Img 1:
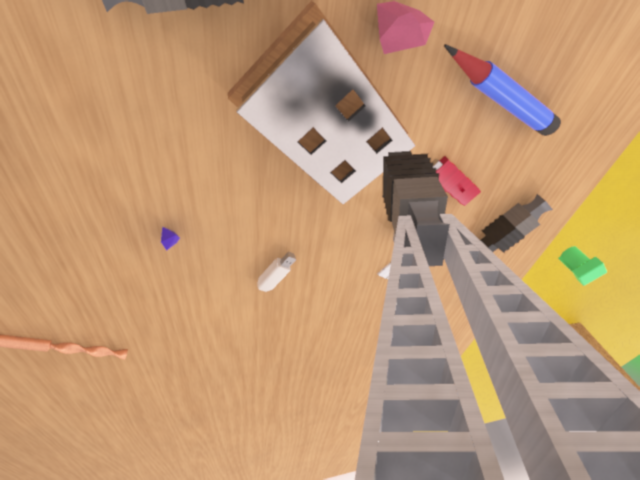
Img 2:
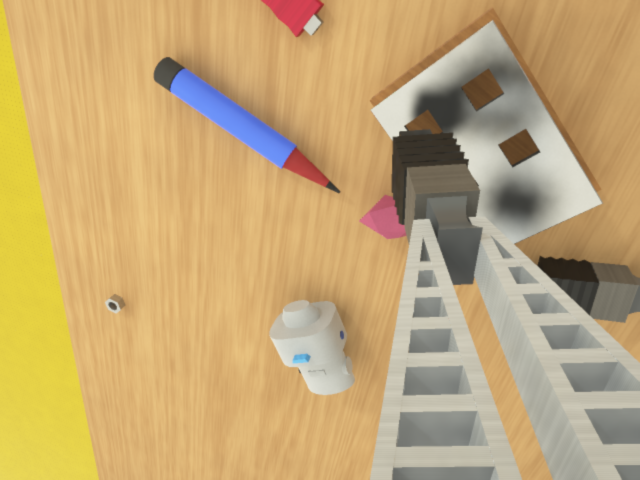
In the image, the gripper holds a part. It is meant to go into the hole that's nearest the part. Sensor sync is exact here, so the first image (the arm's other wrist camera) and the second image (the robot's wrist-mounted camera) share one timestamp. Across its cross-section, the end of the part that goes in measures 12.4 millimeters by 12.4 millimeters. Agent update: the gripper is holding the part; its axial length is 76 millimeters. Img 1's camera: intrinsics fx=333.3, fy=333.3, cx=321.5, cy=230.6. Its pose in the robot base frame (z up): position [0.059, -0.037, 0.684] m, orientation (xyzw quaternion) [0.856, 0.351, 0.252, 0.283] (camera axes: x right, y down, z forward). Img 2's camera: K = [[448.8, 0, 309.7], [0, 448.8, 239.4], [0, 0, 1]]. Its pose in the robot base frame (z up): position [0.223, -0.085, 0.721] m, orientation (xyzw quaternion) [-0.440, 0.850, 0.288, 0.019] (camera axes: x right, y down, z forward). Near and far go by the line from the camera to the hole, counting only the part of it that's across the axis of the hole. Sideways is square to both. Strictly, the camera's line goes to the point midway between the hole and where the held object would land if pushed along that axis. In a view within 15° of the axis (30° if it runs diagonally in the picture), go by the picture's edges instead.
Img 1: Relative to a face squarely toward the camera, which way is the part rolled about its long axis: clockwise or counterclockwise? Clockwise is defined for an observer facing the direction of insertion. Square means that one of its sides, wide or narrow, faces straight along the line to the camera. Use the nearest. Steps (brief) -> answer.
Across its tip, its midline runs from (388, 162) to (409, 160)
Square to the camera, that would run from (388, 165) to (408, 157)
So it's rolled about 21° clockwise
Final answer: Clockwise
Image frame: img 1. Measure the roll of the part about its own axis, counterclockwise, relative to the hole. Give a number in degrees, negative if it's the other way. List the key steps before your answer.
Across its tip, its midline runs from (388, 162) to (409, 160)
Matched to the hole, that would run from (389, 167) to (407, 155)
So it's rolled about 36° clockwise
Final answer: -36
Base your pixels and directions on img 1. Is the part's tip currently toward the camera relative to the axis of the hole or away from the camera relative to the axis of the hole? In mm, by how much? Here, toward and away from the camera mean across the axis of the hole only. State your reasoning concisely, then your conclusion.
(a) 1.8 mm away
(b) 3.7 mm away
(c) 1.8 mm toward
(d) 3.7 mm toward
Img 1: tip at (398, 161), hole at (379, 141)
Img 2: tip at (413, 143), hole at (423, 129)
Let g be the gap along the axis, d the offset away from img 1's camera, and s the offset to the right in img 1
s ≈ 1.5 mm
In img 1 it looks 15.6 mm out along the axis: 0.58 g + 0.81 d - 0.01 s = 15.6
In img 2 it looks 6.5 mm out along the axis: 0.27 g - 0.66 d + 0.7 s = 6.5
Solving: g = 24.5 mm, d = 1.8 mm
Final answer: a
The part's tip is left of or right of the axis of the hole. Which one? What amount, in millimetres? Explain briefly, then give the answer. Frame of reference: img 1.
Tip at (398, 161), hole at (379, 141)
Gap along the axis ≈ 24.3 mm
Pushed straight in, it lands at (382, 141)
Its miss has a component of 2.6 px right
Scale that way ≈ 1.71 px/mm
Offset = 2.6 / 1.71 = 1.5 mm
Final answer: 1.5 mm right
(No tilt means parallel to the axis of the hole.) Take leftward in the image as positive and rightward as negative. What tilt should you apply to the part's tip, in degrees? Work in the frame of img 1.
7°
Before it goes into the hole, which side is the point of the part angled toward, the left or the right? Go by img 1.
It's angled toward the right.
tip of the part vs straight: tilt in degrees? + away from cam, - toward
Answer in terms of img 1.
+15°
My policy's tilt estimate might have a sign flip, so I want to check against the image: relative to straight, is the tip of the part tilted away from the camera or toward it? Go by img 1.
The tip is tilted away from the camera.
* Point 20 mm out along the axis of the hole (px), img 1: (392, 157)
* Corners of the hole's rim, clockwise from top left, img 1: (365, 141), (382, 126), (393, 140), (376, 154)
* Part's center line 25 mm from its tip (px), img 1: (406, 182)
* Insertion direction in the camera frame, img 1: [-0.23, -0.66, 0.71]
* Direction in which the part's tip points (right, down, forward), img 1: [0.03, -0.59, 0.81]
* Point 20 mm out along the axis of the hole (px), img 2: (419, 142)
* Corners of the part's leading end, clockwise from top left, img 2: (399, 131), (428, 129), (426, 155), (398, 157)
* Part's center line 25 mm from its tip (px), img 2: (424, 172)
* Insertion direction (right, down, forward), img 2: [0.29, -0.47, 0.83]
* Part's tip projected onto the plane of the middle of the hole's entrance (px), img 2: (418, 128)
